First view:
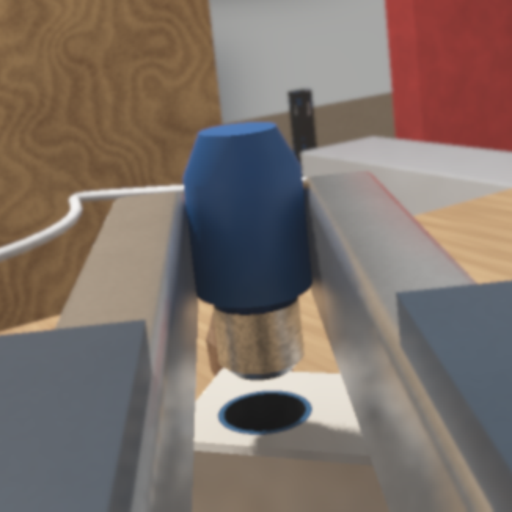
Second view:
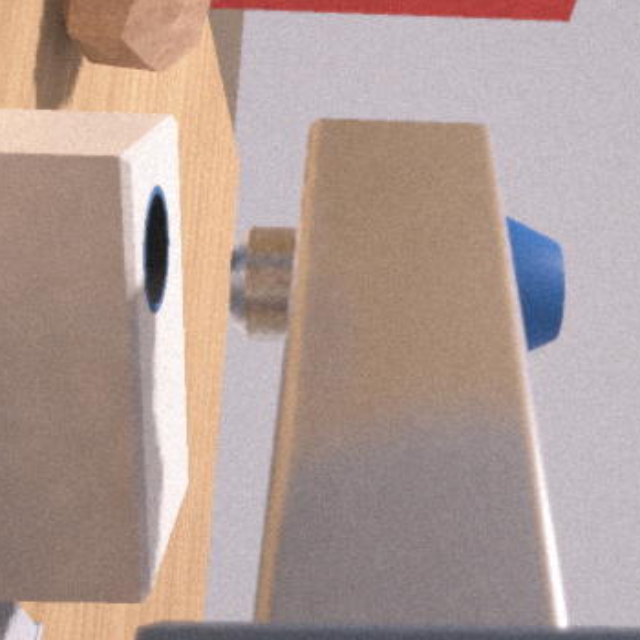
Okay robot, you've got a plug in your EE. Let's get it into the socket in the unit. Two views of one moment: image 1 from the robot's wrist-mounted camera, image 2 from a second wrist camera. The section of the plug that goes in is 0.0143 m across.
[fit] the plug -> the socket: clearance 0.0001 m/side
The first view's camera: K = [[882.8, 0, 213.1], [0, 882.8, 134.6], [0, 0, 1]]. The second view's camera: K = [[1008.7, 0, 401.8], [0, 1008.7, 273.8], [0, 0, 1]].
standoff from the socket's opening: 10.6 mm

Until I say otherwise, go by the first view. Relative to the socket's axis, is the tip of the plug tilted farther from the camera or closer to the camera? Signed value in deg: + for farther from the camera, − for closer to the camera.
0

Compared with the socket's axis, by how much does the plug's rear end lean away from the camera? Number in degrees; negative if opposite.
0
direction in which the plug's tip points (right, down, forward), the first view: [0.11, 0.98, 0.15]

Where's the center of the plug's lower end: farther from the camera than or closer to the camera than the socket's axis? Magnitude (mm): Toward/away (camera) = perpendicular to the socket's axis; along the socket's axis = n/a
5.9 mm closer
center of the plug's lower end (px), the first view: [262, 367]
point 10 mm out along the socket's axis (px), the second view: [234, 251]
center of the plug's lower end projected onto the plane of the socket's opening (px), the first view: [269, 427]
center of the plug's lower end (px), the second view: [234, 282]
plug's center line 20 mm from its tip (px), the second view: [394, 287]
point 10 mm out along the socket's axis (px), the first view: [258, 357]
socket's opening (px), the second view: [156, 249]
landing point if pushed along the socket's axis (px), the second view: [148, 280]
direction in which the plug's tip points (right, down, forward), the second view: [-1.00, -0.03, -0.04]
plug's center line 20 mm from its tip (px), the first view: [250, 251]
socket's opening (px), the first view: [264, 411]
